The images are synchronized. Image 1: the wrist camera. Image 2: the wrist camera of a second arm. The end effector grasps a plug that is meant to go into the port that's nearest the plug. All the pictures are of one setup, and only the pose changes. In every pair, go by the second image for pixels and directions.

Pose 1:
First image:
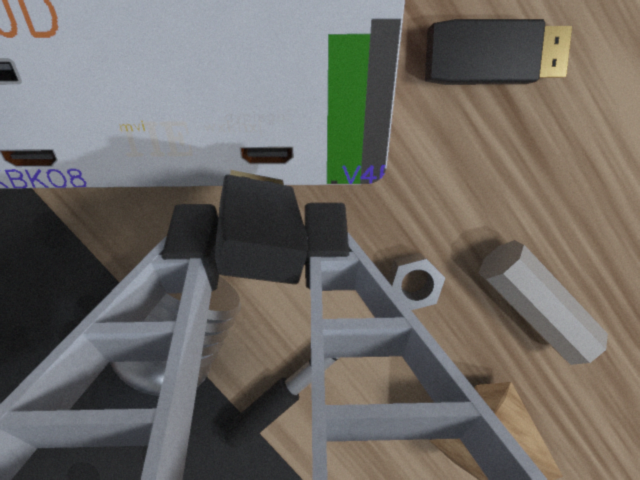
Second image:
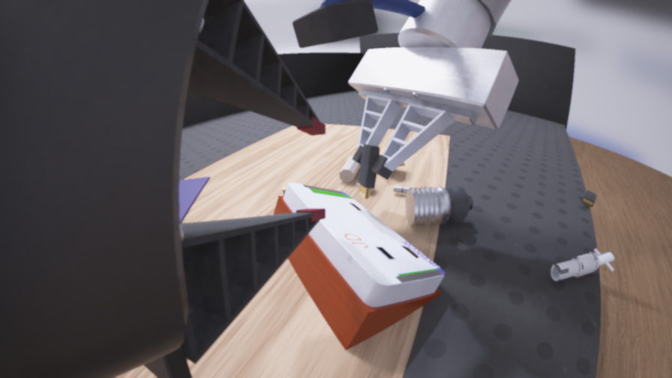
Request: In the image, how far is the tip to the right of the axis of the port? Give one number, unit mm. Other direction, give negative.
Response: +3.4
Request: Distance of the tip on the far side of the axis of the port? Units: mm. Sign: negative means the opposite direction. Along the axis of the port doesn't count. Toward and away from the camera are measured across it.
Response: -0.3
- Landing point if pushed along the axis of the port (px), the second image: (359, 208)
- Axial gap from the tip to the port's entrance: 10.5 mm

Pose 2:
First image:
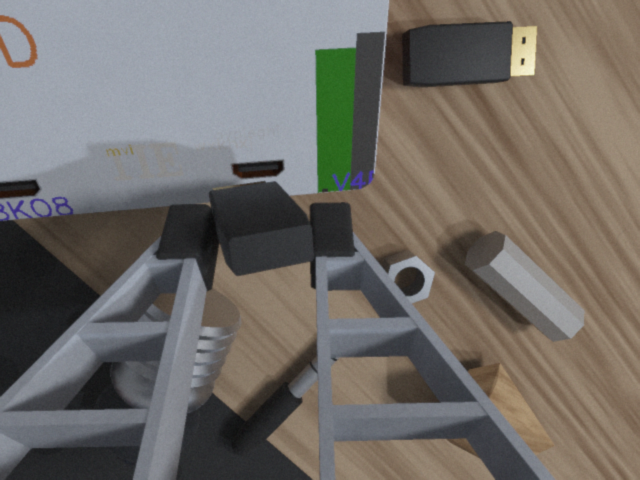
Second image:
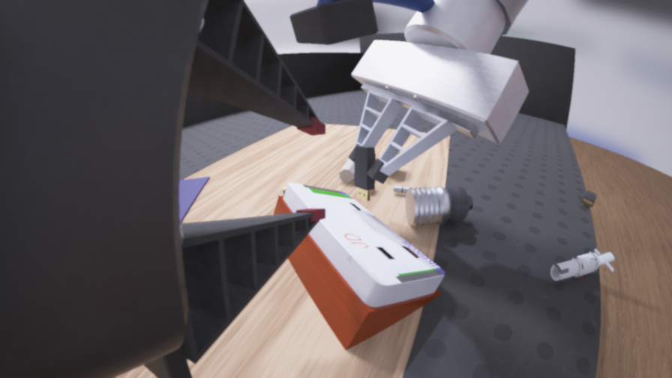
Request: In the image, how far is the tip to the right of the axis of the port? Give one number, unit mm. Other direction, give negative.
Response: +4.1
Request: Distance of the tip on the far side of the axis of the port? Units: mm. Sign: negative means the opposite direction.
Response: -3.4
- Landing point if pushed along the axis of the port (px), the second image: (359, 209)
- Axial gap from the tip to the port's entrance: 9.6 mm

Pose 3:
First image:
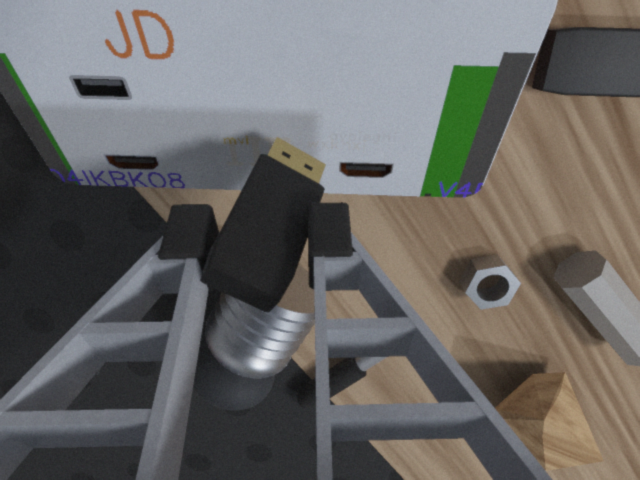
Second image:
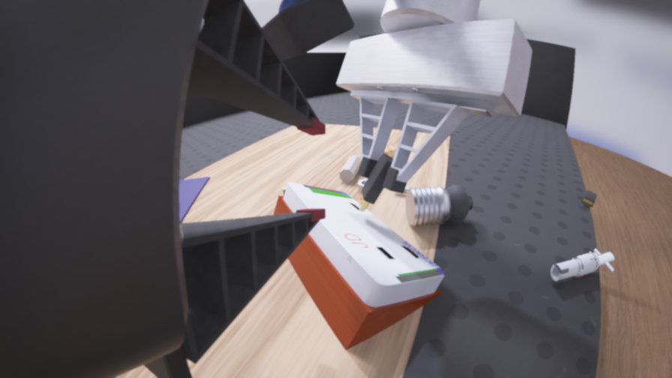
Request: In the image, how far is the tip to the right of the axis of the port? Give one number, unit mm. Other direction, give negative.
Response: +4.0
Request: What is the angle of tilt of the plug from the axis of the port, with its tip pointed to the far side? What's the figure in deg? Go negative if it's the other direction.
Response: +9
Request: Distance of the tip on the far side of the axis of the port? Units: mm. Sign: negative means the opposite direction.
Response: -20.6
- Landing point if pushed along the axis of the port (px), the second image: (357, 216)
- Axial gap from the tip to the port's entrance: 7.5 mm

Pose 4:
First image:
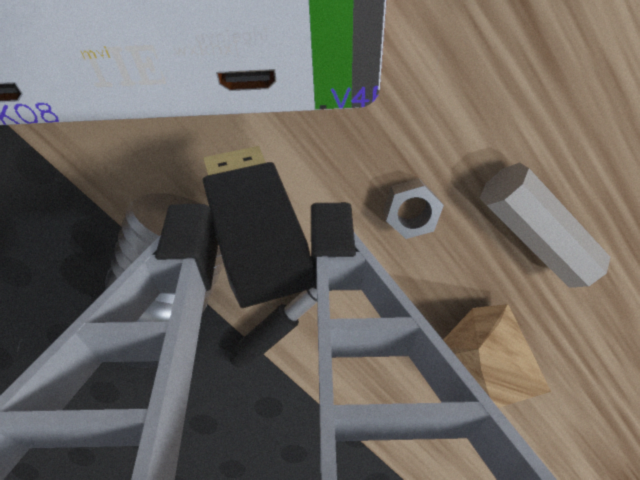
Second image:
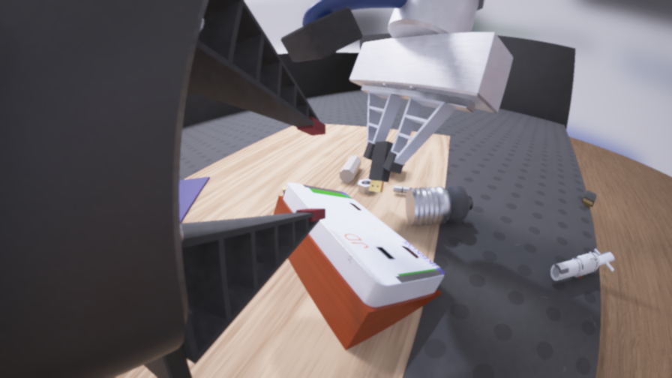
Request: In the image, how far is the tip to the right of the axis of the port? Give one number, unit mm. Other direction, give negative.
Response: +11.1
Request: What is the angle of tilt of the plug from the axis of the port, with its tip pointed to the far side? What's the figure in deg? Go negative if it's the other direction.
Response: -14
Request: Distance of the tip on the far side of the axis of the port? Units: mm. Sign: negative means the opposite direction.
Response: +4.5
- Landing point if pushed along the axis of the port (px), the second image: (368, 210)
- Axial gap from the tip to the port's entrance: 16.9 mm
